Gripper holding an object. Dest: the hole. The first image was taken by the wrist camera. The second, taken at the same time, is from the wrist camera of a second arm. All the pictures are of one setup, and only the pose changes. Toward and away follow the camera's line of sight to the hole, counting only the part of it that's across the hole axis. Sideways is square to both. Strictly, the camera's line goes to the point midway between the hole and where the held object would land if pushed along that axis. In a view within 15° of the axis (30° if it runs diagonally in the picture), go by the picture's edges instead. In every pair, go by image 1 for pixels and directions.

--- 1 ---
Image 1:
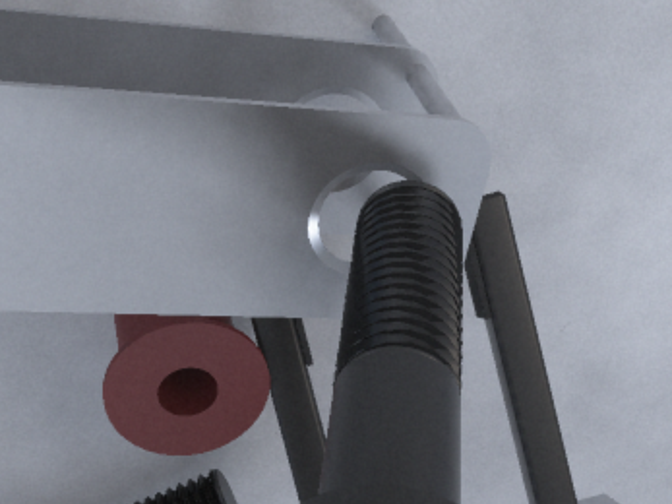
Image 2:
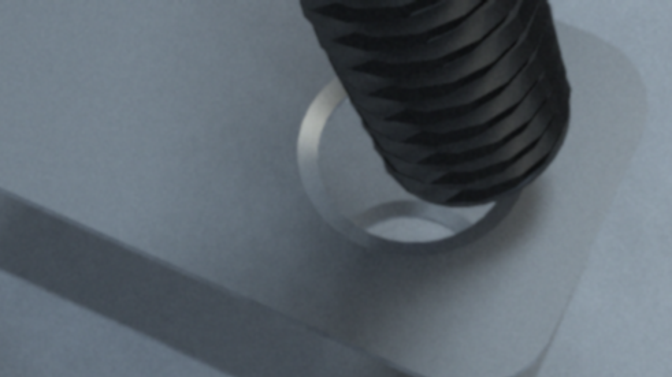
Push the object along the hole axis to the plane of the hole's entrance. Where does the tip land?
(402, 212)

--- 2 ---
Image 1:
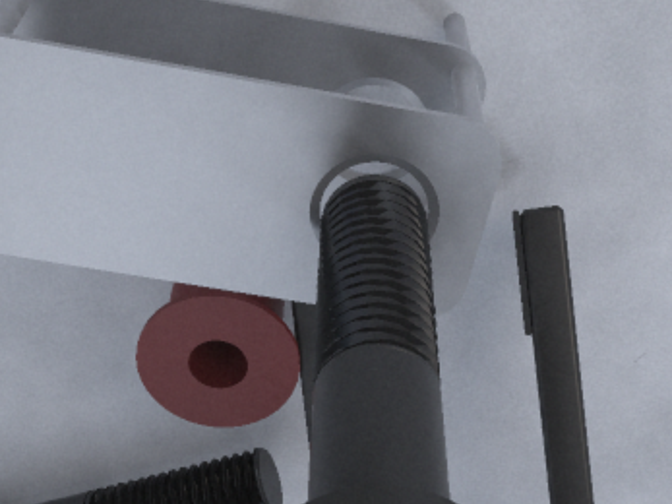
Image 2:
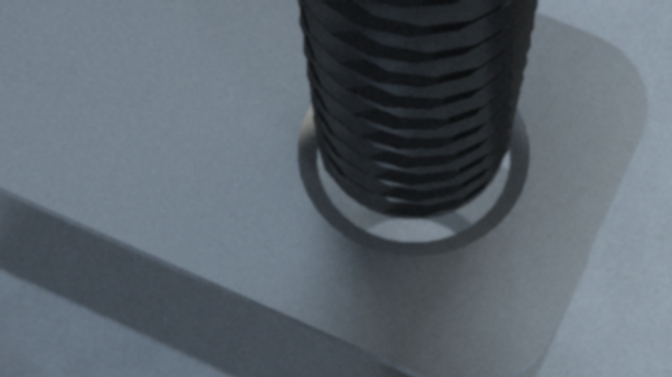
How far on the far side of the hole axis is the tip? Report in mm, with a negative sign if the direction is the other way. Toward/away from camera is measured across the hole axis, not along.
-0.1
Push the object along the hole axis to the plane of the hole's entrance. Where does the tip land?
(373, 213)

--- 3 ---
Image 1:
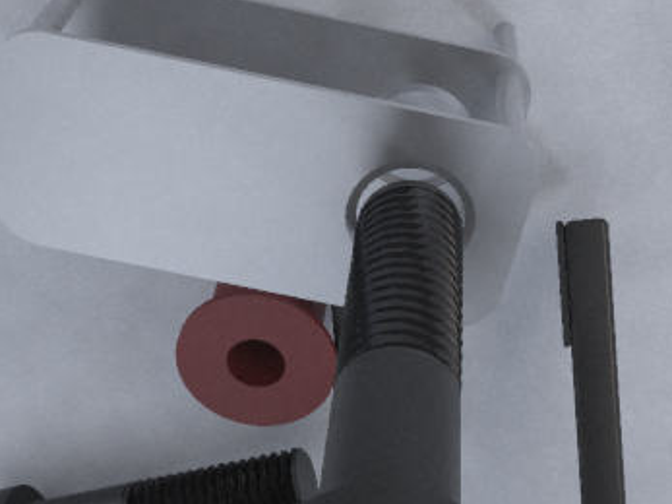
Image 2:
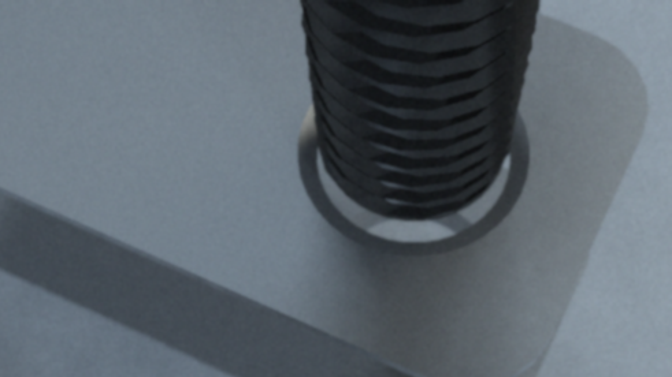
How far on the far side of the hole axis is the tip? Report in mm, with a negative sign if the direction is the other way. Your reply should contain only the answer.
0.0
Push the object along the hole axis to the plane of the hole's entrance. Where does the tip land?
(409, 219)

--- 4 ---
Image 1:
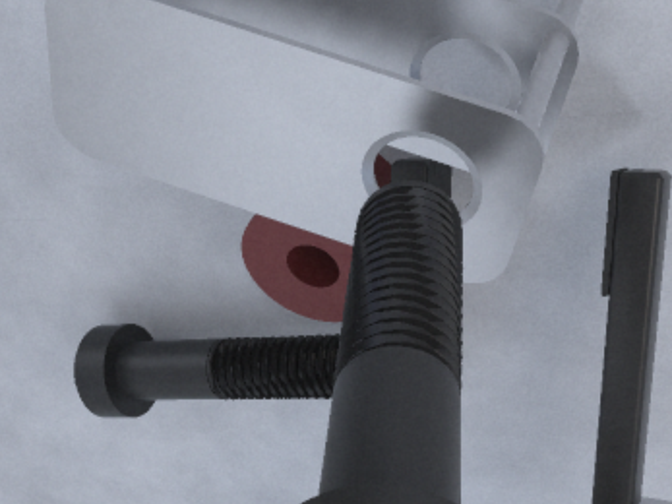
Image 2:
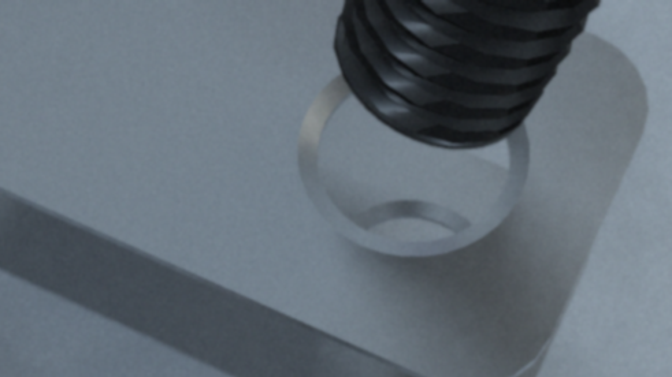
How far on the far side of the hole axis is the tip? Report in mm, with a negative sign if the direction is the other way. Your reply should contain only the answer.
-1.5
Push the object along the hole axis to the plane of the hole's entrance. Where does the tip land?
(429, 180)

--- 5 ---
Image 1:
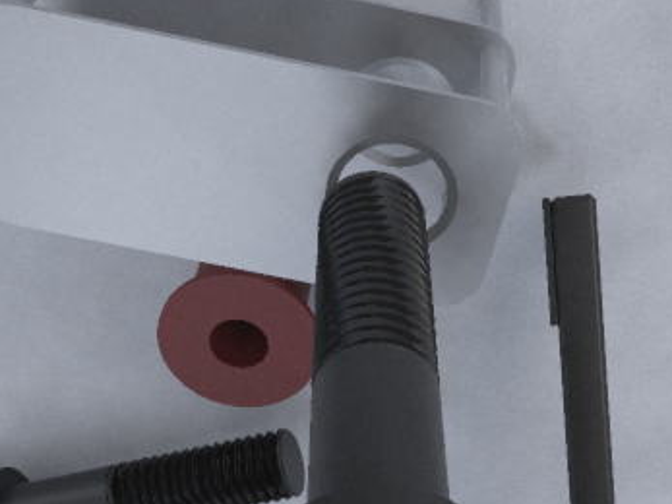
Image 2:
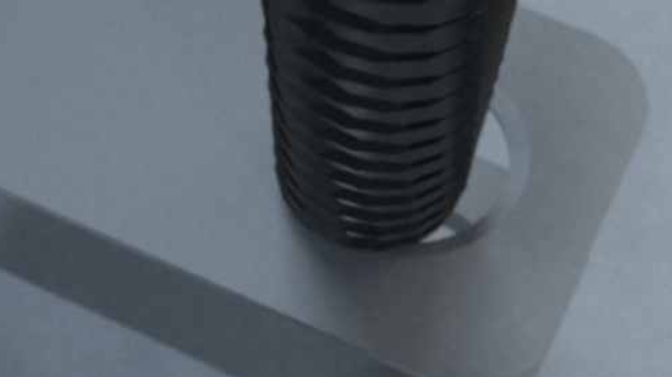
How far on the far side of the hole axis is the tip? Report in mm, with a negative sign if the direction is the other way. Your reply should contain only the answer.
4.0
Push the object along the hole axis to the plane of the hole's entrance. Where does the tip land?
(372, 213)
